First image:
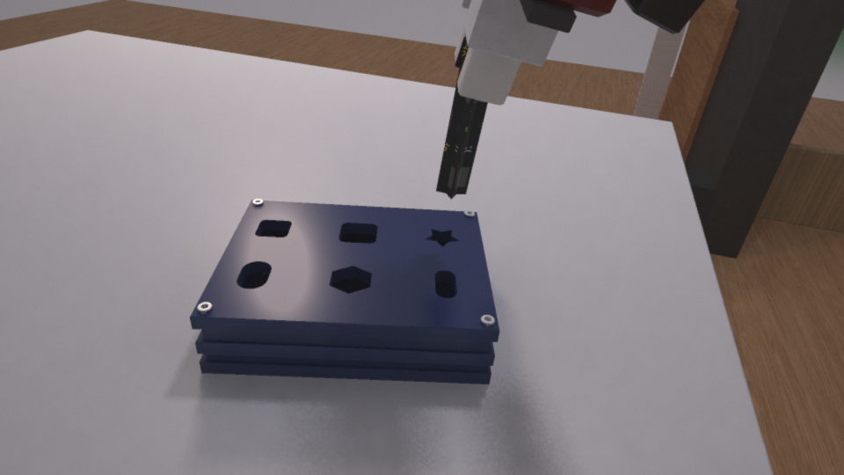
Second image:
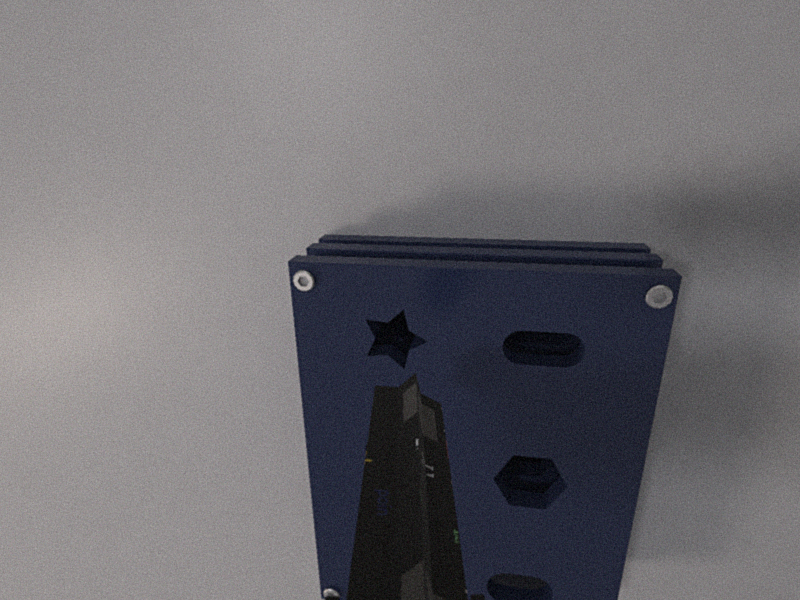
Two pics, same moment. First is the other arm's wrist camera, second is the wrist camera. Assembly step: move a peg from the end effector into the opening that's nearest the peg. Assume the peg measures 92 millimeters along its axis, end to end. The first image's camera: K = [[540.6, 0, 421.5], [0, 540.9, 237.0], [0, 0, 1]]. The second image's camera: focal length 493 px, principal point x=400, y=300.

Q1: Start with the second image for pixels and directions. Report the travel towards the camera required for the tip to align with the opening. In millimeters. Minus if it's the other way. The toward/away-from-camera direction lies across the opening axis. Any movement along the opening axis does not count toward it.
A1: -4.2
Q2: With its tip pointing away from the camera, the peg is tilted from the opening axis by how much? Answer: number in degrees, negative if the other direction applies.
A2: 7
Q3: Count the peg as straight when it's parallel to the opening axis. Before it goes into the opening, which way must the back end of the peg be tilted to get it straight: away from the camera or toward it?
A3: The back end must be tilted 7° away from the camera.
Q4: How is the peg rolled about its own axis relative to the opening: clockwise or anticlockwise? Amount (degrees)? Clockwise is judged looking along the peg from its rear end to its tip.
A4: anticlockwise, 1 degree
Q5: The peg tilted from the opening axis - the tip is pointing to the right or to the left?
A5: left
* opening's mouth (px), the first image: x=442, y=237
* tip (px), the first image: x=450, y=189
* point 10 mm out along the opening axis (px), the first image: x=443, y=222
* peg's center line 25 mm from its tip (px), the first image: x=458, y=151
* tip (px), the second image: x=405, y=404
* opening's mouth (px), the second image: x=393, y=339
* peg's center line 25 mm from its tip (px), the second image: x=404, y=468
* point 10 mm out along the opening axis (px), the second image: x=387, y=353
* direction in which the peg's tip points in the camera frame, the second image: [0.01, -0.29, 0.96]
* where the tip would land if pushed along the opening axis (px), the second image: x=425, y=338
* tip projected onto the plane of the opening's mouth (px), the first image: x=444, y=246
